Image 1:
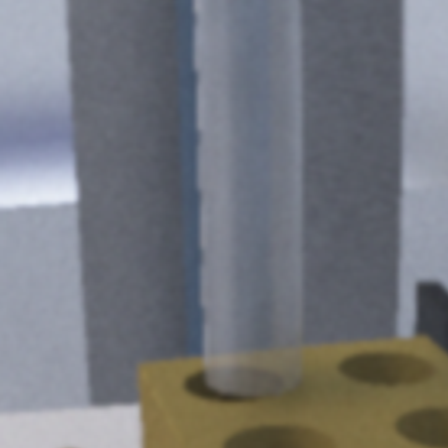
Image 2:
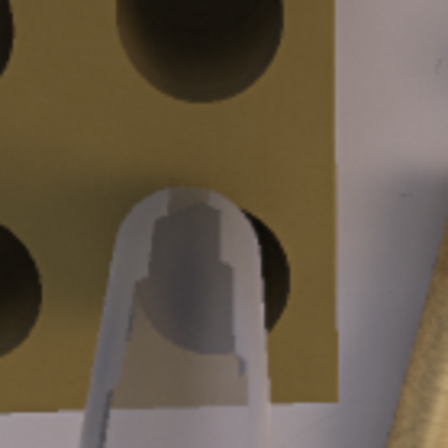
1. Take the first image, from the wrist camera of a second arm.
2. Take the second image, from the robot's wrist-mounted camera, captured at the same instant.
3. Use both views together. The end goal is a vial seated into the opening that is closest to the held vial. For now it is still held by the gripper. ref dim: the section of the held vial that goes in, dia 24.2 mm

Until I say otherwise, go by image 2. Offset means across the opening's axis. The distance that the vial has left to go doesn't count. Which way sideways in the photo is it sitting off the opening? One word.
left

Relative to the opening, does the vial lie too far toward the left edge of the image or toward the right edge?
It lies too far toward the left edge.

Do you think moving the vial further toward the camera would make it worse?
Yes

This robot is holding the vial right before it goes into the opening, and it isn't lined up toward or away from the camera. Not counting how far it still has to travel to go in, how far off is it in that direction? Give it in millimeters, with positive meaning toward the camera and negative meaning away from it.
+4.1 mm
